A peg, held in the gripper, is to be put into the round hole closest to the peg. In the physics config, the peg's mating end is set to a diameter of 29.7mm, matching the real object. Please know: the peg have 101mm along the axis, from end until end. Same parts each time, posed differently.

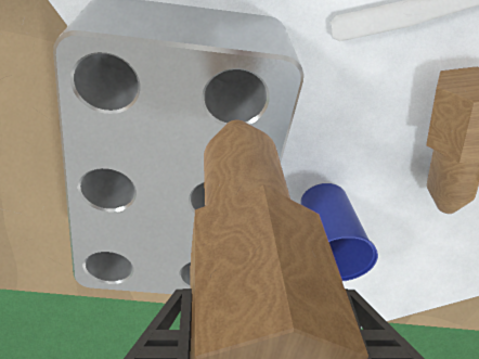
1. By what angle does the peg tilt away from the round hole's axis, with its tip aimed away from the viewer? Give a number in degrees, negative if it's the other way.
-1

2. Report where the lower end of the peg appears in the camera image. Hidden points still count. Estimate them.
(236, 131)

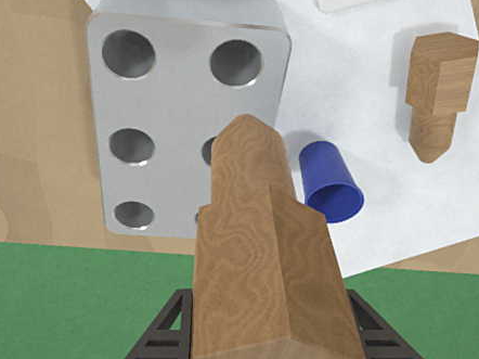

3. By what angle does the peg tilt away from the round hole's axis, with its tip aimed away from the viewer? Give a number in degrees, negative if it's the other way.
0

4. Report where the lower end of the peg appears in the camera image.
(245, 125)

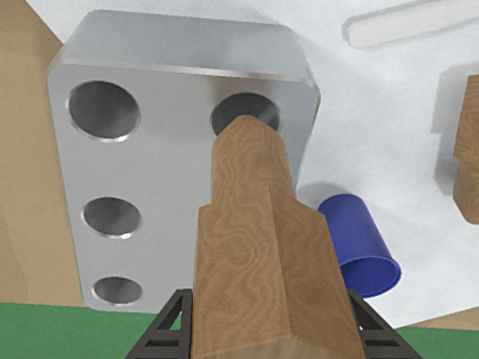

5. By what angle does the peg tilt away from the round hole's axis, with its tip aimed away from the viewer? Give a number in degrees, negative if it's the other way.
0

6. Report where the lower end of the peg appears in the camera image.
(245, 126)

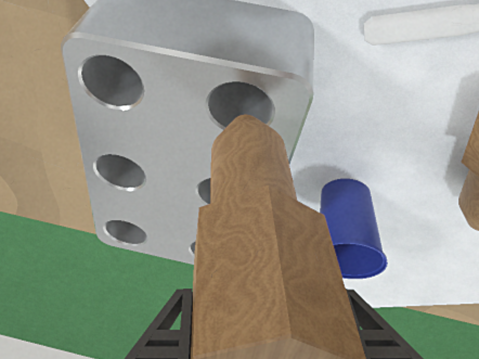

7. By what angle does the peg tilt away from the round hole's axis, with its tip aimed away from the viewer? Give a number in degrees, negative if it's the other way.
9

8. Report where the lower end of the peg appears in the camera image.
(245, 126)

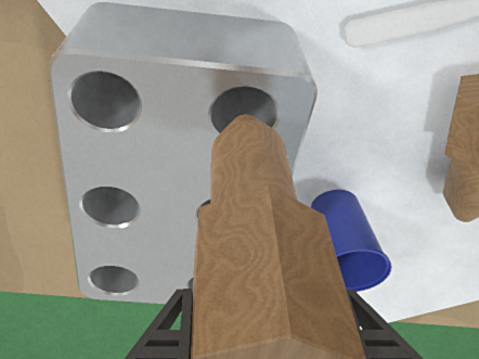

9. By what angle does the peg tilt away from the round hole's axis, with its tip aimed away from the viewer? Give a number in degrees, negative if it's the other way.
0

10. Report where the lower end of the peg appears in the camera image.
(245, 126)

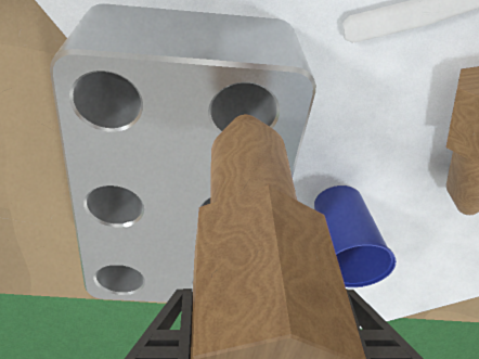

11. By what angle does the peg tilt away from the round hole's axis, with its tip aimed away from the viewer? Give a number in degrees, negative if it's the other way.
0

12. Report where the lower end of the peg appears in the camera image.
(245, 126)

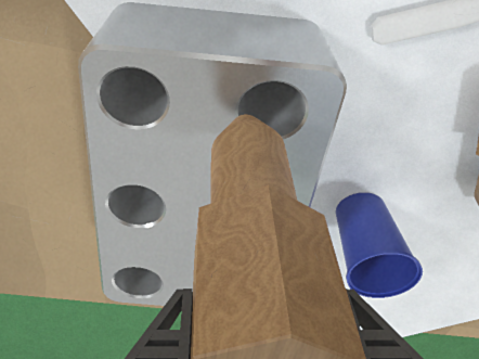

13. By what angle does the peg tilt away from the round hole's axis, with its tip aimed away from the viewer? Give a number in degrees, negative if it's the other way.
-2

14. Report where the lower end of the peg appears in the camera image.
(245, 126)

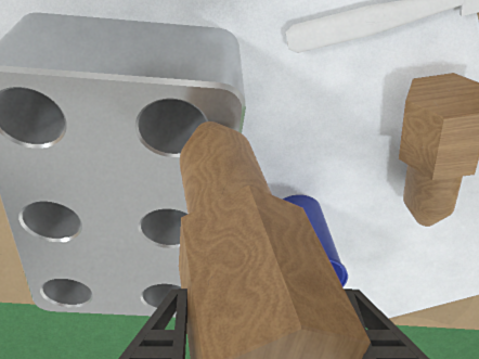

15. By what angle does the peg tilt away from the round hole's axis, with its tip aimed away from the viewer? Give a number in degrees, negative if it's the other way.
4

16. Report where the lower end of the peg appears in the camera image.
(208, 133)
